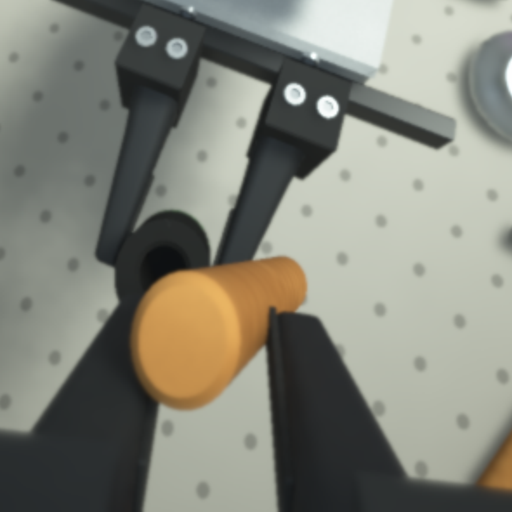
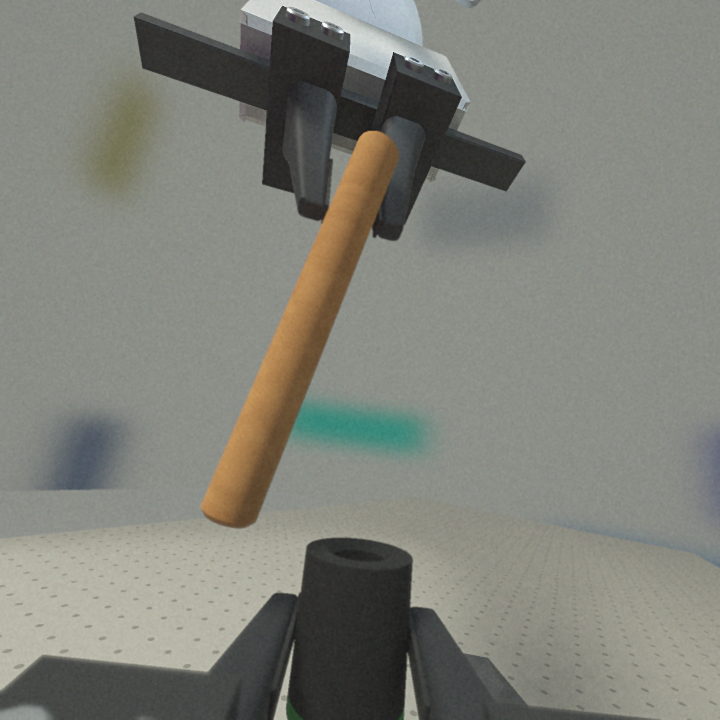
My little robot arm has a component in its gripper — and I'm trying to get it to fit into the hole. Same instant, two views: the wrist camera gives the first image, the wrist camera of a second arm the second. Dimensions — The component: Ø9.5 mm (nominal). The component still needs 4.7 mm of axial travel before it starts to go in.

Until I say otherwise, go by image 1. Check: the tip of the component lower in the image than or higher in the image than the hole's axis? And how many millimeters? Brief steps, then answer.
Tip at (283, 283), hole at (162, 273)
Gap along the axis ≈ 4.7 mm
Pushed straight in, it lands at (280, 279)
Its miss has a component of 6.0 px down in the image
Scale that way ≈ 5.74 px/mm
Offset = 6.0 / 5.74 = 1.0 mm
So: 1.0 mm lower

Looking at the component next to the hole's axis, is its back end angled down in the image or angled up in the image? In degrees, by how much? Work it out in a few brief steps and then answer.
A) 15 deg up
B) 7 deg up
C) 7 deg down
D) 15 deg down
Tip at (283, 283)
50 mm back along its center line: (241, 306)
If it were straight, that would be at (330, 368)
The difference has a component of 58.3 px up in the image
At about 9.94 px/mm, that's 58.3 / 9.94 = 5.9 mm
Its back end leans asin(5.9 / 50) = 7° that way, so its tip points down in the image
So: B

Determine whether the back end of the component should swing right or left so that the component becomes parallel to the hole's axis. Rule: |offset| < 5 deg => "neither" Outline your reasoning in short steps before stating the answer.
Tip at (283, 283)
50 mm back along its center line: (241, 306)
If it were straight, that would be at (330, 368)
The difference has a component of 85.9 px left
At about 8.16 px/mm, that's 85.9 / 8.16 = 10.5 mm
Its back end leans asin(10.5 / 50) = 12° that way, so its tip points right
So: right

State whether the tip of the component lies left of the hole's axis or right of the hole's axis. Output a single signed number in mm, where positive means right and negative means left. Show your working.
Tip at (283, 283), hole at (162, 273)
Gap along the axis ≈ 4.7 mm
Pushed straight in, it lands at (280, 279)
Its miss has a component of 118.2 px right
Scale that way ≈ 4.89 px/mm
Offset = 118.2 / 4.89 = 24.2 mm
So: +24.2
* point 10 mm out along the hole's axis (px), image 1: (158, 283)
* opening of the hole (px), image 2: (359, 551)
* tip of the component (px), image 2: (226, 518)
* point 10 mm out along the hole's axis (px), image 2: (364, 494)
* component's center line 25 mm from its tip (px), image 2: (283, 380)
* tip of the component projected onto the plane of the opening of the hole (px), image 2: (221, 549)
